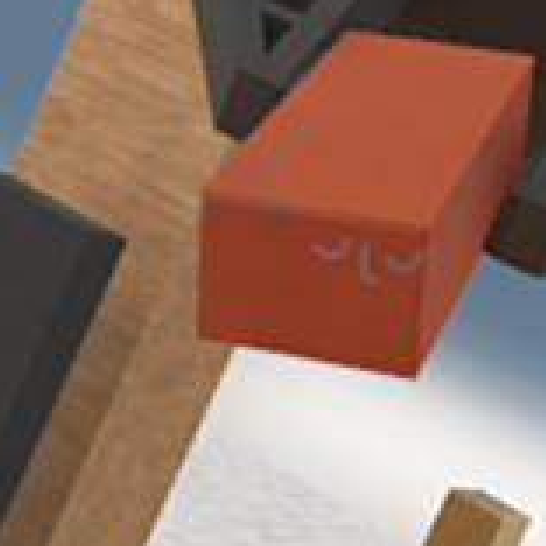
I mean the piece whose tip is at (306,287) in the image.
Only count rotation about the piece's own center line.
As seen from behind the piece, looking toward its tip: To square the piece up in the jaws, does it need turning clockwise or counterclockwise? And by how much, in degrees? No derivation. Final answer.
Counterclockwise, 16.4 degrees
